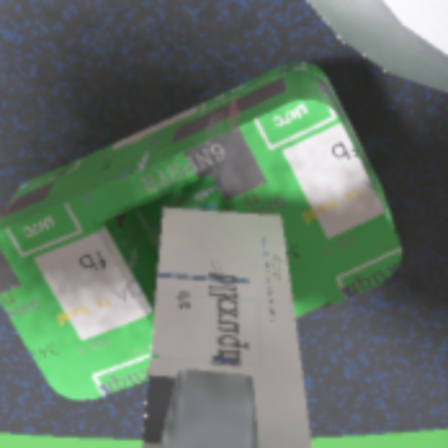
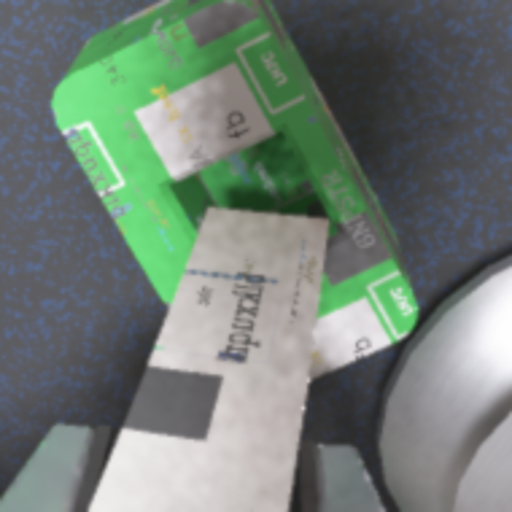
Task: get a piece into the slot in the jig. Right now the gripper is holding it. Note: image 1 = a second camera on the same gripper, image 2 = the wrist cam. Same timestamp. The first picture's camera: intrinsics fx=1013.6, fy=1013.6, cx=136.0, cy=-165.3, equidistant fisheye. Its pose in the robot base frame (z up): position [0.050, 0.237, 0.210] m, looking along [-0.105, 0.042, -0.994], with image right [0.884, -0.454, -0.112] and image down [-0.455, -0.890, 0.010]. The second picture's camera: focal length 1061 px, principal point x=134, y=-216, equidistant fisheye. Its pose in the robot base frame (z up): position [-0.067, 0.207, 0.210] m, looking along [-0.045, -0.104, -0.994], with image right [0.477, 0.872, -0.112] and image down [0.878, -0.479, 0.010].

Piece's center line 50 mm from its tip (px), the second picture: x=221, y=433
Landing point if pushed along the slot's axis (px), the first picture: x=218, y=243
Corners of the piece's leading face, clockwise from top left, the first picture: x=168, y=209, x=275, y=217, x=263, y=305, x=159, y=298
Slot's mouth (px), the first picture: x=182, y=251

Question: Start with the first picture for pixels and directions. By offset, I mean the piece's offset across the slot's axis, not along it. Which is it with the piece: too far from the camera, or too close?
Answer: Too close to the camera, 2.5 mm.

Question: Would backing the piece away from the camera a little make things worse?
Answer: No

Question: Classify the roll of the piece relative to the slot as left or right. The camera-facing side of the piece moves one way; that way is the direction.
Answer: Right

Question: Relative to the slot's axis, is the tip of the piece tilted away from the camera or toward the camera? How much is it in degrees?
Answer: Toward, 6°

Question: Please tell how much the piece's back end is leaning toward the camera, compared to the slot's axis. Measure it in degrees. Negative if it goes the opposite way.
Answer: -6
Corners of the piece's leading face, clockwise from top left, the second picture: x=213, y=209, x=324, y=221, x=312, y=313, x=206, y=301
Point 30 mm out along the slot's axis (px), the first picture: x=169, y=323
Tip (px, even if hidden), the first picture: x=216, y=259
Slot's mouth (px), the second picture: x=253, y=213
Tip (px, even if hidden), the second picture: x=263, y=263
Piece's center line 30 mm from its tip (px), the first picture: x=217, y=354

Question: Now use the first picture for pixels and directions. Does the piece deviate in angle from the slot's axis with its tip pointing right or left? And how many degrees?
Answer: Left, 3°

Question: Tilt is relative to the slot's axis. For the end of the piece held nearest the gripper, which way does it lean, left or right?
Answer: right
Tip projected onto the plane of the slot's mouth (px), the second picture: x=263, y=245

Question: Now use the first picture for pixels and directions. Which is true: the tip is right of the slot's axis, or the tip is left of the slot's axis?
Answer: Right

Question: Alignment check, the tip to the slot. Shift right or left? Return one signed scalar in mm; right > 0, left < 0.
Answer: -6.5

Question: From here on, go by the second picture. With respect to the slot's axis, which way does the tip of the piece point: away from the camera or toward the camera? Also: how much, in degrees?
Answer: Toward, 3°

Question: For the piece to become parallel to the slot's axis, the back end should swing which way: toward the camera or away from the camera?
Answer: Toward

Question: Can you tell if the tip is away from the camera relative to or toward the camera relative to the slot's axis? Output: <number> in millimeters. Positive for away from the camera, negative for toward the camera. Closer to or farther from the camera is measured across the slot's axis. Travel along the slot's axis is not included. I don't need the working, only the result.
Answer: 6.7

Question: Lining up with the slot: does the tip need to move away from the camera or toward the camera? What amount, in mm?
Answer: Toward, 6.7 mm

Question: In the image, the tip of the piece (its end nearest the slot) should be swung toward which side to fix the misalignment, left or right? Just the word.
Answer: left

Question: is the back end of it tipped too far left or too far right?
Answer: left
